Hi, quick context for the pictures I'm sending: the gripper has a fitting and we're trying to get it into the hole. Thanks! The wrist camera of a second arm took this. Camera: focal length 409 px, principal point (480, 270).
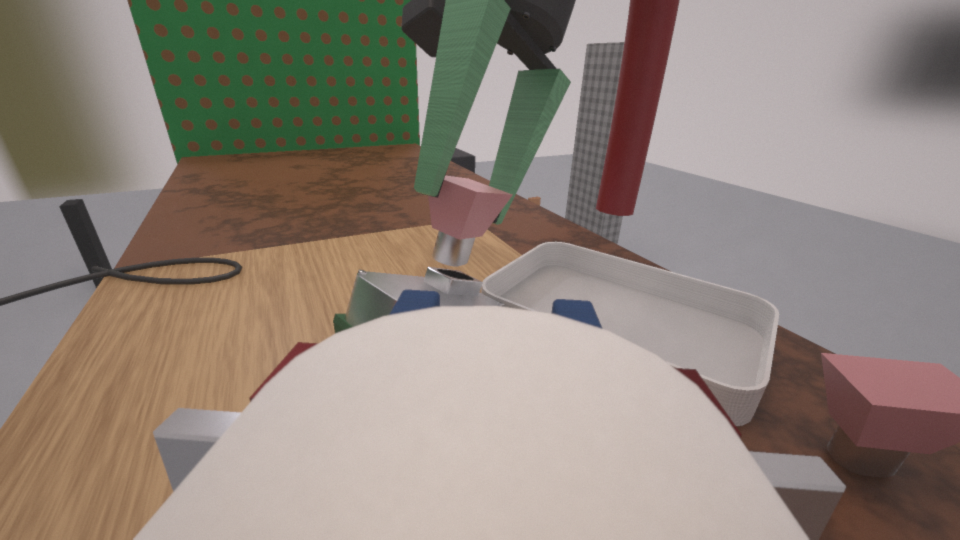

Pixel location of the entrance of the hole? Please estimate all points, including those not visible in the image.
(455, 274)
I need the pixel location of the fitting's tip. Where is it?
(449, 259)
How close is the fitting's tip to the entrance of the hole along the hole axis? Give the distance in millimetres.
10.3 mm
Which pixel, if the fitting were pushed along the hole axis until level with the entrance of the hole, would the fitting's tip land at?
(445, 273)
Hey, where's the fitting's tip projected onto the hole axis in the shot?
(459, 261)
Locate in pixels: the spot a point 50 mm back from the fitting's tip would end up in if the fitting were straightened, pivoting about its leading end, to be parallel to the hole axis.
(471, 191)
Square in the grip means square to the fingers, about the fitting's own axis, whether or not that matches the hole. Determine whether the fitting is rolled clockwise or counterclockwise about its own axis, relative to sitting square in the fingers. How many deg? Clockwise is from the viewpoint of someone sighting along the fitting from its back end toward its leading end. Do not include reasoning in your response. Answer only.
counterclockwise, 18°
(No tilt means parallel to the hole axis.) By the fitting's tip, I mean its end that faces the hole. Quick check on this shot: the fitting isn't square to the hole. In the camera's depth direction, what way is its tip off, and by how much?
Away from the camera, 8°
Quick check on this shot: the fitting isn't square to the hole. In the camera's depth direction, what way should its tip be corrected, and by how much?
Toward the camera, 8°
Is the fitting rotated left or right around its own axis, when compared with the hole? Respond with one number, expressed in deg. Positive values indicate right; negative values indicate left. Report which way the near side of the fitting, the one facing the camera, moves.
17
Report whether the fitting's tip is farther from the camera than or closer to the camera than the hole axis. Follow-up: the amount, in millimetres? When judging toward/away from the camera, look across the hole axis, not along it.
Can't tell exactly from this view: somewhere between 21.0 mm closer and 4.0 mm closer. A closer look or another angle would help.
